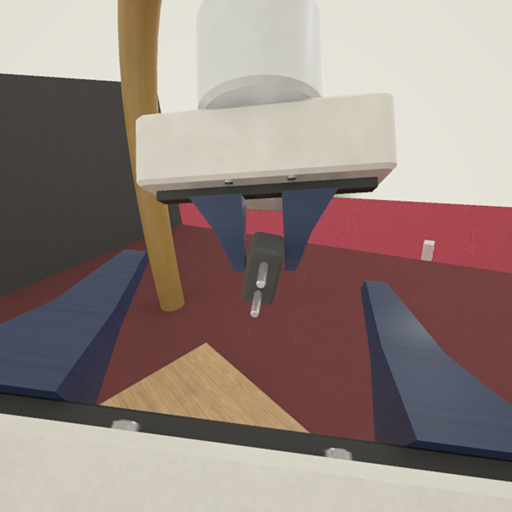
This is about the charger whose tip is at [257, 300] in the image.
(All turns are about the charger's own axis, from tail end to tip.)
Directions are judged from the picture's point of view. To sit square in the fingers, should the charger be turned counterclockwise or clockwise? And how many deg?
counterclockwise, 14.4°
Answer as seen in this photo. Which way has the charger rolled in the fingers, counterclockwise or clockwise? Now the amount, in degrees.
clockwise, 14.4°
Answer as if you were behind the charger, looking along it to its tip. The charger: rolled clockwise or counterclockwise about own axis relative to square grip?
counterclockwise
